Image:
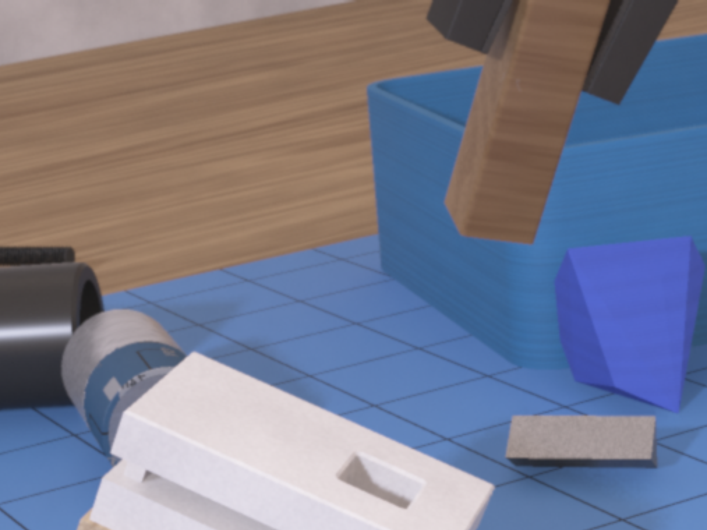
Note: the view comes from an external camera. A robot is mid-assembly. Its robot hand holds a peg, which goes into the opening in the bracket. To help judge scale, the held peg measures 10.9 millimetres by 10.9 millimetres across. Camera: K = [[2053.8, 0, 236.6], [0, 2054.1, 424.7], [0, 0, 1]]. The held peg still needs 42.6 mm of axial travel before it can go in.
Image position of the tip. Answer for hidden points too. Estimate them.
(488, 222)

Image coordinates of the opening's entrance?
(381, 479)

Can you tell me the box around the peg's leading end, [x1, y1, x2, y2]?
[443, 200, 535, 245]

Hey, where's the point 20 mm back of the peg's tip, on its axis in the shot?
(527, 91)

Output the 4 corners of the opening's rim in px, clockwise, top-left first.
(357, 451), (425, 481), (406, 508), (336, 477)

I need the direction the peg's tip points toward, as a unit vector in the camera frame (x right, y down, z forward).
[-0.20, 0.84, 0.51]

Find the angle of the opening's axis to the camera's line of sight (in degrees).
64

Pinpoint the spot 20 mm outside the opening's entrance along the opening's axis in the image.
(426, 363)

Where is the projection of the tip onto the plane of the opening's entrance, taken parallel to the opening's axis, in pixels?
(388, 477)

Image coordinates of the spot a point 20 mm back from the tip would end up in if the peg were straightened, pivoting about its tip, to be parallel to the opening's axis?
(539, 91)

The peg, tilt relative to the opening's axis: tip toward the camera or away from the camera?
Away

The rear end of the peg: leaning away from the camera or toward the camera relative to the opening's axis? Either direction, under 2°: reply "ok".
Toward

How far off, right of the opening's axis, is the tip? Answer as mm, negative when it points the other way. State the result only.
0.9

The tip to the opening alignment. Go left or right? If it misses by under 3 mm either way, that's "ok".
ok

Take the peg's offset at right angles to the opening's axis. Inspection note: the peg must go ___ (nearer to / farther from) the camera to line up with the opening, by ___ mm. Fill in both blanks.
Nearer to, 1.6 mm

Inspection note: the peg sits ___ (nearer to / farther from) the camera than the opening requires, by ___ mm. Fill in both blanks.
Farther from, 1.6 mm

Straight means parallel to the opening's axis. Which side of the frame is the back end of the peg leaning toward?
Left

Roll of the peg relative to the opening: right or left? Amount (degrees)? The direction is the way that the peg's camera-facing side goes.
29° right
